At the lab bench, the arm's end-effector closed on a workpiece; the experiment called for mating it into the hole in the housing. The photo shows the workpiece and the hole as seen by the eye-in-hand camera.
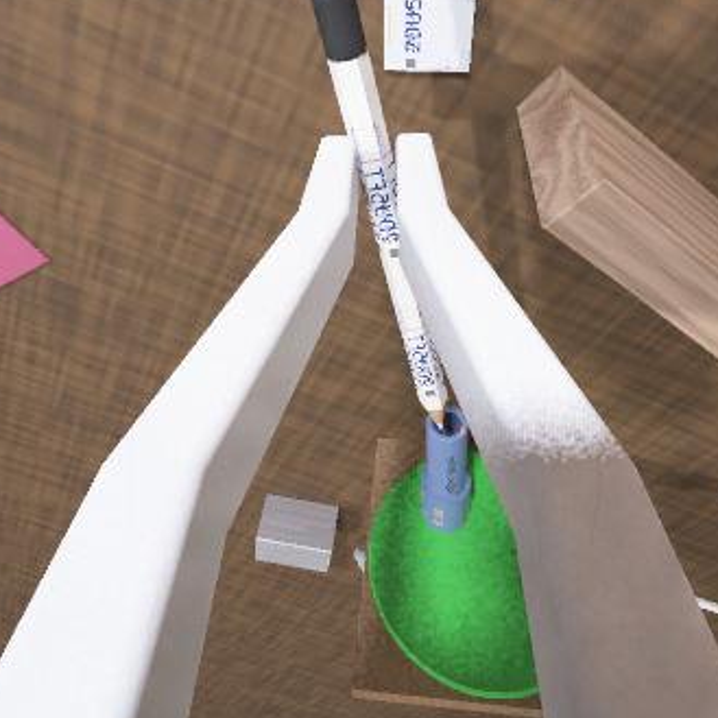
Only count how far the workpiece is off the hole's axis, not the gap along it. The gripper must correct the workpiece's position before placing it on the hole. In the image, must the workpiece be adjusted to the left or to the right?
To the right
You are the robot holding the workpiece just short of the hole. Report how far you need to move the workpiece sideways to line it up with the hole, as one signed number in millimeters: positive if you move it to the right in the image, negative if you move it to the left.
+2.1 mm
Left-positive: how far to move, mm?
-2.1 mm
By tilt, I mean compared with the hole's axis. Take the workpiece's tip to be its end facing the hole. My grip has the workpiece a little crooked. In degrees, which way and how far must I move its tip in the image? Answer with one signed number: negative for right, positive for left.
9°
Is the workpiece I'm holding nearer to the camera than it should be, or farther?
It's nearer than it should be.
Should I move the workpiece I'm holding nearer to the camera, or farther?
I should move it farther.
